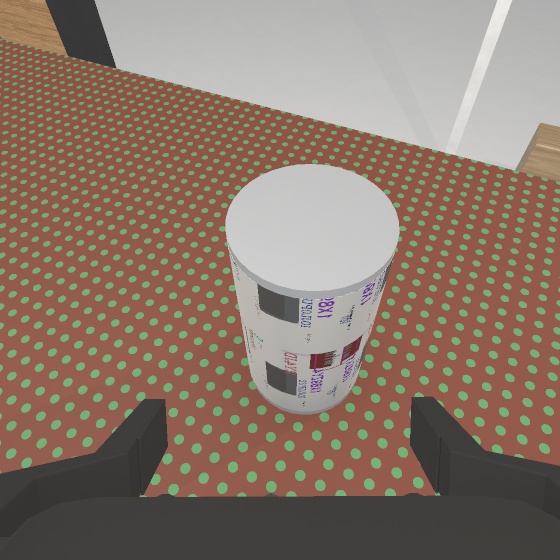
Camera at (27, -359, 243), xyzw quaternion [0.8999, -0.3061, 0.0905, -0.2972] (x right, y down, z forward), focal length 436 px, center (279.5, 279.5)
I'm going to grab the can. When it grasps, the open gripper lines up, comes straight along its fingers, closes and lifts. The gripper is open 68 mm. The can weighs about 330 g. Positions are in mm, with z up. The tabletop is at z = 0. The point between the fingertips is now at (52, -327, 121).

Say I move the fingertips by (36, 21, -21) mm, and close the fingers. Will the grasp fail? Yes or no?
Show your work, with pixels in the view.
Open fingertips: (239, 338) and (423, 337)
Their height above the table: 100 mm
Way in: clear.
Between the pads: nothing. They close 1 mm short of it.
Answer: Yes
